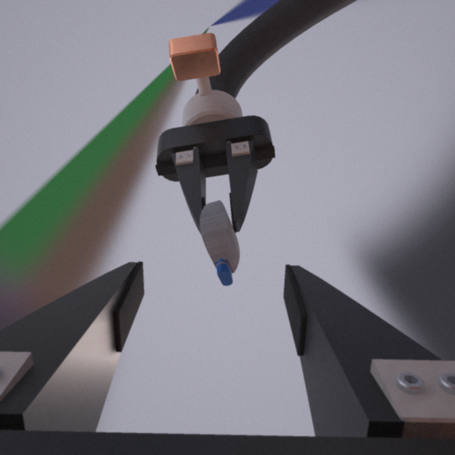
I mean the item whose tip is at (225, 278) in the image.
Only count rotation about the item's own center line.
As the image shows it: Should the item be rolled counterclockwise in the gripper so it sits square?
No

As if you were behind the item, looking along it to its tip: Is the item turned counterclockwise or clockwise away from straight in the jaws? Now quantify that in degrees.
Clockwise, 7.3 deg
